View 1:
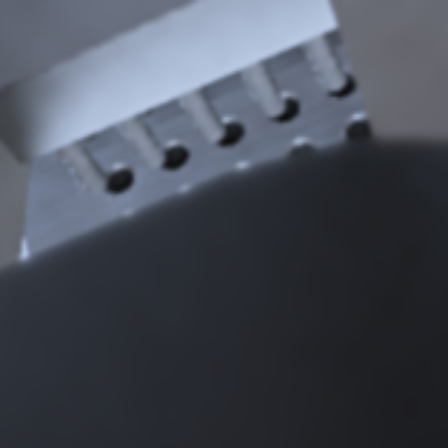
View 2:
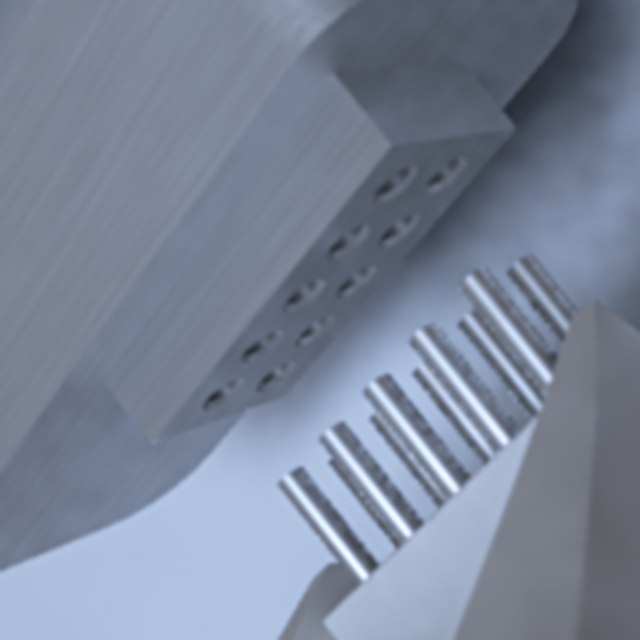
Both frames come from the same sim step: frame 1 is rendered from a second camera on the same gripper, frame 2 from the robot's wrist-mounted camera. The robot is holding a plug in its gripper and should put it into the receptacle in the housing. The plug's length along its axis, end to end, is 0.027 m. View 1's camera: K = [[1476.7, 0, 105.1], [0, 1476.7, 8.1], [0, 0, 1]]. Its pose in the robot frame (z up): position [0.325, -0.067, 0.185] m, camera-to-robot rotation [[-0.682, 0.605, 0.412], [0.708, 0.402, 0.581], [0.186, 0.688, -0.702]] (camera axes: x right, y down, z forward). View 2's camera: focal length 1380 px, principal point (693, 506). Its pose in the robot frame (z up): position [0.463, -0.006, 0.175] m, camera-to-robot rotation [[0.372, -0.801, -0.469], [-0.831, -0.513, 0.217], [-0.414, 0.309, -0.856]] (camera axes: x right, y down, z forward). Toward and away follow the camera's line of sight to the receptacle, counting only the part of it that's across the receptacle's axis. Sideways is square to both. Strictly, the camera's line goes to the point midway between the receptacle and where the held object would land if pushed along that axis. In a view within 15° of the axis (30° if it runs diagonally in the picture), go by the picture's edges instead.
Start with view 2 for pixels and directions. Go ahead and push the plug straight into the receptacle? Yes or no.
Yes. It's lined up and straight, so push it straight in.
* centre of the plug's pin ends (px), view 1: (205, 107)
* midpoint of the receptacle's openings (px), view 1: (236, 154)
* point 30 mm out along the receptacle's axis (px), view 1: (149, 16)
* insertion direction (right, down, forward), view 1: [0.40, 0.60, 0.69]
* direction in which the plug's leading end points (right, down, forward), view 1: [0.39, 0.60, 0.70]
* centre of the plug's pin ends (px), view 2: (400, 374)
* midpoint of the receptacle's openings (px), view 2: (330, 289)
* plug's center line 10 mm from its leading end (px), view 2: (463, 453)
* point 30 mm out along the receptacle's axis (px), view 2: (520, 526)
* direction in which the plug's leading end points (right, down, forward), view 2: [-0.62, -0.78, 0.02]
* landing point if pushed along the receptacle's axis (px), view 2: (331, 288)
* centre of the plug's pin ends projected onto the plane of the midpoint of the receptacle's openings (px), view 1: (234, 154)
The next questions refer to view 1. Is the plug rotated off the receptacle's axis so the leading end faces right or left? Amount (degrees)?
0°
